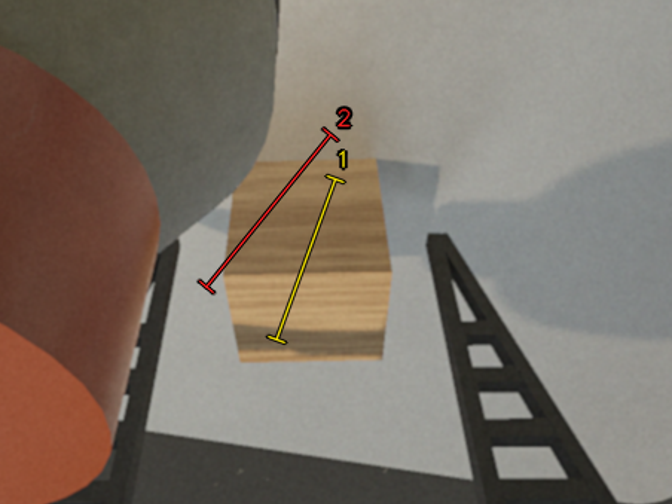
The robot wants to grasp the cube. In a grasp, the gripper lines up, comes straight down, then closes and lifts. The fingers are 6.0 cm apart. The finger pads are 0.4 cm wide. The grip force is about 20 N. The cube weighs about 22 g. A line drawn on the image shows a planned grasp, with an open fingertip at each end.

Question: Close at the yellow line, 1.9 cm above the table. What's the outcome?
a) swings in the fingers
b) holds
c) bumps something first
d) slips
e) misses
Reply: b
